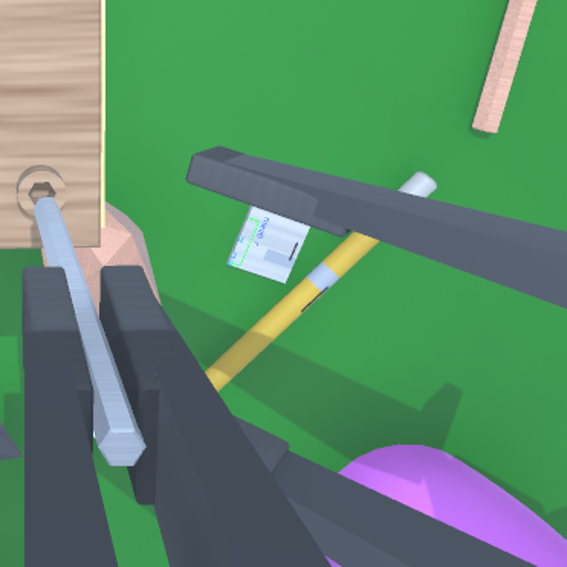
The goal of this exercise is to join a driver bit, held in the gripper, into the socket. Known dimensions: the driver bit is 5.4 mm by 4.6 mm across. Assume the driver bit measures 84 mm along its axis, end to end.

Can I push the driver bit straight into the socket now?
Yes. It's lined up and straight, so guide it straight in.
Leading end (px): (46, 207)
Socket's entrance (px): (42, 194)
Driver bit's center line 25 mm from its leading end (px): (60, 253)
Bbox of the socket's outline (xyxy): [28, 182, 55, 206]
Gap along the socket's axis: 10 mm
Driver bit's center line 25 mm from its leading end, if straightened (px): (59, 252)
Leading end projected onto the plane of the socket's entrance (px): (41, 193)
